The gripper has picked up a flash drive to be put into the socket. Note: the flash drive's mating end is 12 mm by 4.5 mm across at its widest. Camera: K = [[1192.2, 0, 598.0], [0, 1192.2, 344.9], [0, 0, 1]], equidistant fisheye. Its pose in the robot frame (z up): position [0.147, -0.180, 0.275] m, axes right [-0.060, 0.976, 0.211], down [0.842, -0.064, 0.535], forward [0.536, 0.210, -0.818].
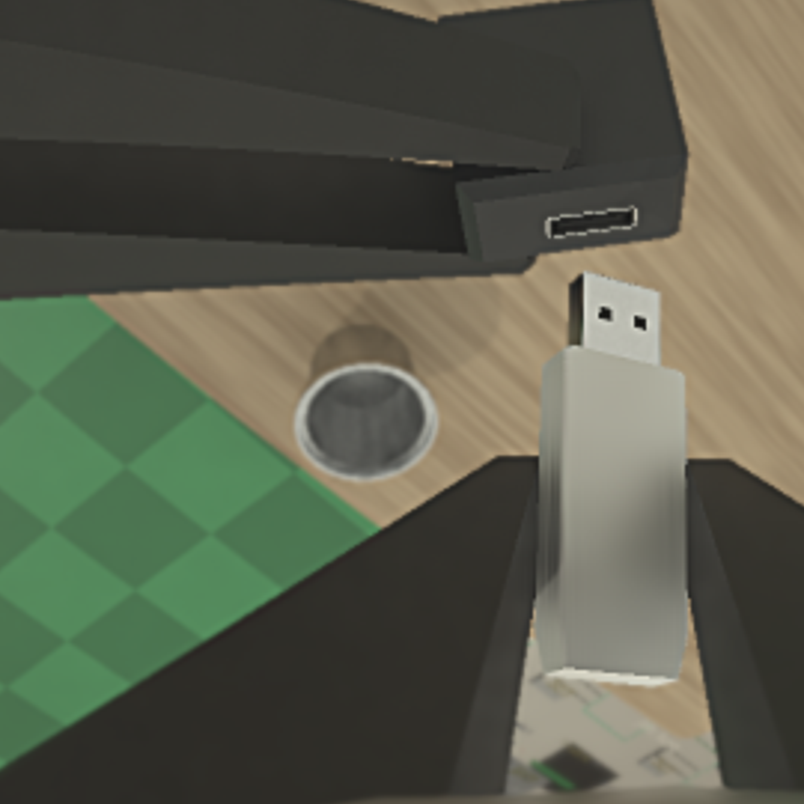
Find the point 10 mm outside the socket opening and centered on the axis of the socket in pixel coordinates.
(602, 283)

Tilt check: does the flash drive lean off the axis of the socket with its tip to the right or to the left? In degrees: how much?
Right, 9 degrees

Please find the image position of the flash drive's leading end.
(614, 287)

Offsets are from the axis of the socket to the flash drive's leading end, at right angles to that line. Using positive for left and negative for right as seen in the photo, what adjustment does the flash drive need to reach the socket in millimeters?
+1.6 mm

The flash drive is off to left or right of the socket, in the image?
Right

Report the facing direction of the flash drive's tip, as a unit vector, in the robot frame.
[-0.54, 0.16, -0.83]

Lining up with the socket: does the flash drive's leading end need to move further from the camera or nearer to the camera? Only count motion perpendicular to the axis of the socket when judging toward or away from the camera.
Further

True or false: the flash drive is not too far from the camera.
True

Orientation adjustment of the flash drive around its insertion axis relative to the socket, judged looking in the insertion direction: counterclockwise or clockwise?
counterclockwise

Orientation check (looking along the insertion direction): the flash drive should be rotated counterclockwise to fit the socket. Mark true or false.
True

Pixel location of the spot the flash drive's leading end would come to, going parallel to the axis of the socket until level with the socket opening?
(601, 211)

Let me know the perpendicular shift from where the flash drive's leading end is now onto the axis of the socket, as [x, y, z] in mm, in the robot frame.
[2.4, -0.9, -1.4]

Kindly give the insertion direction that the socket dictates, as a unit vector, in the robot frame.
[-0.52, 0.00, -0.85]

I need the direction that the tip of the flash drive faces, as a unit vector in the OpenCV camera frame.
[0.01, -0.91, 0.42]

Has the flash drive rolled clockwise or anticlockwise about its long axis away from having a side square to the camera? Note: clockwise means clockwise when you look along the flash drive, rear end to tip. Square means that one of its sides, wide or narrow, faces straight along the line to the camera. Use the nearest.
Clockwise

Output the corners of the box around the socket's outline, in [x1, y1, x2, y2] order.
[548, 208, 634, 236]

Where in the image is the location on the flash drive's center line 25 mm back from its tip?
(613, 460)

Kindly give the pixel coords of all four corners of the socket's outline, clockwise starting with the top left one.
(548, 219), (634, 208), (633, 225), (549, 236)

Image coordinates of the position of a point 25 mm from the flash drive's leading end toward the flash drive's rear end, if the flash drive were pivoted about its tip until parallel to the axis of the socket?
(644, 458)

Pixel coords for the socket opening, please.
(591, 222)

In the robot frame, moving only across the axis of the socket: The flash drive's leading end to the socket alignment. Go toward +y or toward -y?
-y

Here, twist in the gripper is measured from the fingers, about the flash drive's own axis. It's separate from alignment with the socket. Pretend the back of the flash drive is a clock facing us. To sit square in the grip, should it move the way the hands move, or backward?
It should move backward, 29°.

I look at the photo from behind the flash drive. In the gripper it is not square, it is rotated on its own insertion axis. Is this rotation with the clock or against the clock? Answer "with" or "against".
with

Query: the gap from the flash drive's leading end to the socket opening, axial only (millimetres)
12.2 mm

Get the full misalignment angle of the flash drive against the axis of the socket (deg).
9 degrees
